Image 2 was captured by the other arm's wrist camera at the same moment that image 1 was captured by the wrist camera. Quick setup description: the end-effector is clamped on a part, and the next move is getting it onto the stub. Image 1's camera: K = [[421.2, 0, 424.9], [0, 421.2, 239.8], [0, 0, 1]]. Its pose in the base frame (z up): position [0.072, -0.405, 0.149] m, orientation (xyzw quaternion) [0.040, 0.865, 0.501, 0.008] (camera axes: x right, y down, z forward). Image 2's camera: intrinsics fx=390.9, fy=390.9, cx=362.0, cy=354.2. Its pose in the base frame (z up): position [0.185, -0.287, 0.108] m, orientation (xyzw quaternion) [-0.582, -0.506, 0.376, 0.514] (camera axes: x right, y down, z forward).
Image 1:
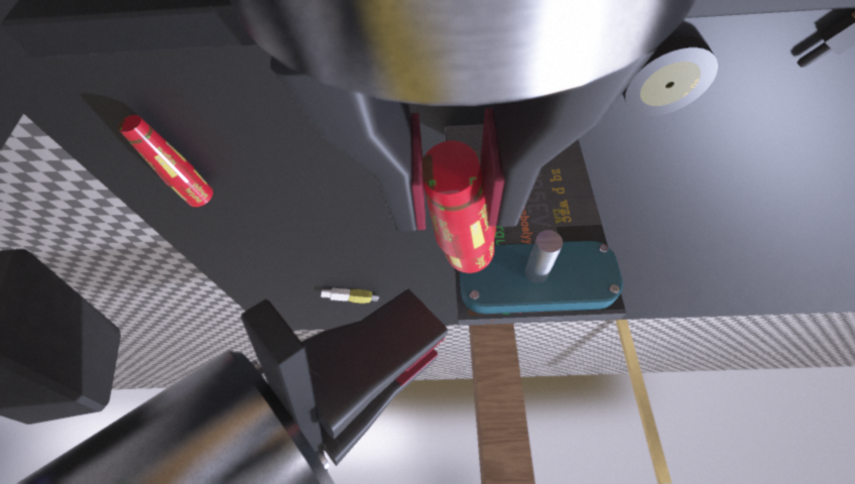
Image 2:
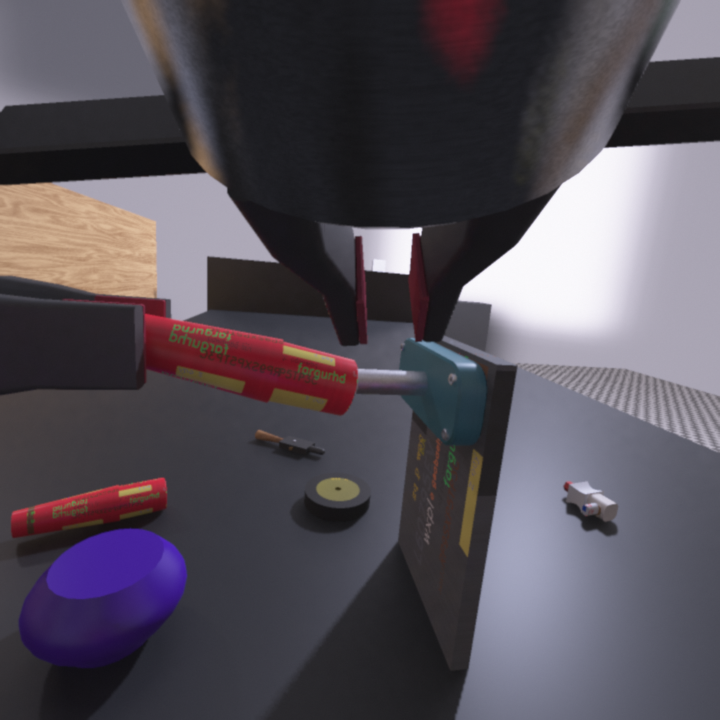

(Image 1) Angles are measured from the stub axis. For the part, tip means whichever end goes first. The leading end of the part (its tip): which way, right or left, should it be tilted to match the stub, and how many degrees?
Left, 2°
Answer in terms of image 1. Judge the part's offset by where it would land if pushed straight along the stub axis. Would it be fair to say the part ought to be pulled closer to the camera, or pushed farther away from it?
pushed
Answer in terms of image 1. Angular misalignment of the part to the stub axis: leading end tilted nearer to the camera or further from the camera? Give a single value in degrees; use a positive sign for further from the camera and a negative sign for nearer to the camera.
15
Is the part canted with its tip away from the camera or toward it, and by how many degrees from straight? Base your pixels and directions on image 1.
Tip away from the camera, 15°
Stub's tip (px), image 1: (549, 241)
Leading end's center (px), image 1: (469, 248)
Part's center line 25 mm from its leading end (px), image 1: (464, 228)
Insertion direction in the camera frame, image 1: [0.05, 0.50, 0.87]
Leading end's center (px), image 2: (346, 387)
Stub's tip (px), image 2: (355, 381)
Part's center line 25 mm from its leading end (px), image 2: (271, 370)
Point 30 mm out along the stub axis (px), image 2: (282, 379)
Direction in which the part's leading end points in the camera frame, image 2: [0.91, 0.24, 0.34]
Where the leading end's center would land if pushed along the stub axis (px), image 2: (373, 388)
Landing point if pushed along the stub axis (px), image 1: (468, 259)
